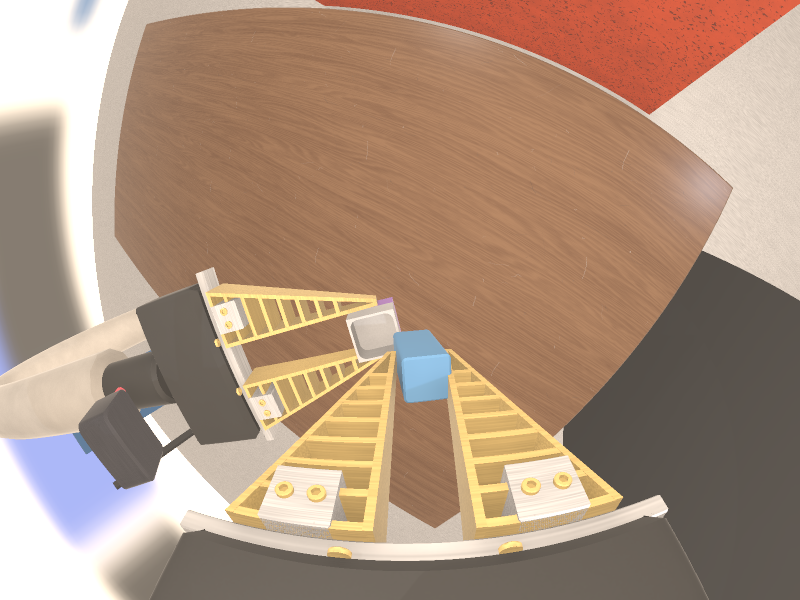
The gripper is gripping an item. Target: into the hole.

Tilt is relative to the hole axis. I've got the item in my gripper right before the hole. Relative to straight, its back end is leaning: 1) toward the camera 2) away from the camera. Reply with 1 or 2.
1

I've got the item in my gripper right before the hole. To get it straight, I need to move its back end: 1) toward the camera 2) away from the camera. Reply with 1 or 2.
2

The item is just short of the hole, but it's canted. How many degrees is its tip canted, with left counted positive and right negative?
+3°

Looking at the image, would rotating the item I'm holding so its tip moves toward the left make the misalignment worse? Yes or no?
Yes

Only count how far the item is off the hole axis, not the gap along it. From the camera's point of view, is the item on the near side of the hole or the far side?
The far side.

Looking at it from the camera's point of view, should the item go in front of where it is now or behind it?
front

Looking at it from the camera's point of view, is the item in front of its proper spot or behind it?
behind

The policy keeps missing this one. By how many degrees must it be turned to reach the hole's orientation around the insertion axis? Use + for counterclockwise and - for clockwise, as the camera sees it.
11°

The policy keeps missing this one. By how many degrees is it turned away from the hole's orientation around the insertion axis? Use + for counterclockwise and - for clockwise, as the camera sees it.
-11°

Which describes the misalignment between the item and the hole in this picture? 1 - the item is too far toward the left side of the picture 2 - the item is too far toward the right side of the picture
2

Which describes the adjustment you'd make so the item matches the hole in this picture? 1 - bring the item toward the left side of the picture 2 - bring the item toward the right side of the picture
1

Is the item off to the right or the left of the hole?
It's off to the right.
